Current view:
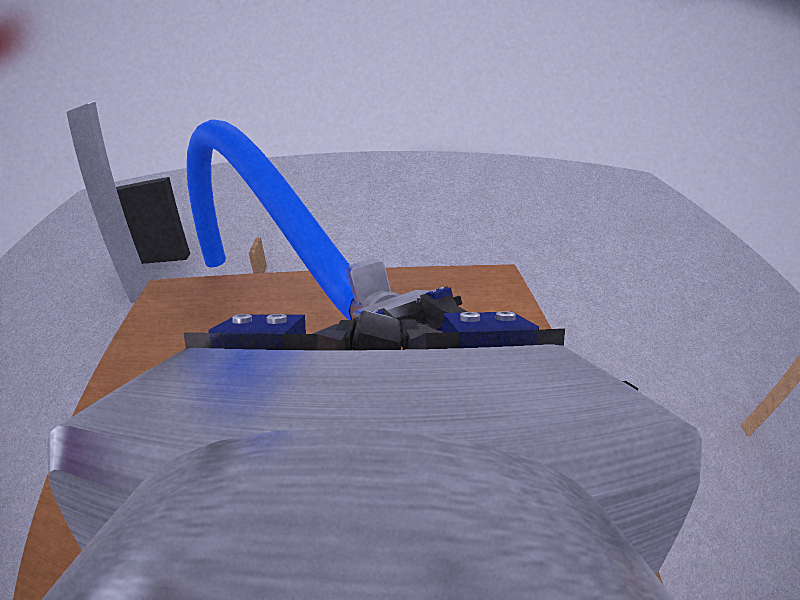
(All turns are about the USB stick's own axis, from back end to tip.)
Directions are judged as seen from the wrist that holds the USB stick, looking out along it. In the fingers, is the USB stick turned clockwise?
Yes
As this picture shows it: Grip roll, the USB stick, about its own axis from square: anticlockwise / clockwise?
Clockwise
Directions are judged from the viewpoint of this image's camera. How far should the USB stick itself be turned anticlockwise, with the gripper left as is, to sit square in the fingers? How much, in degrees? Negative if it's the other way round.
15
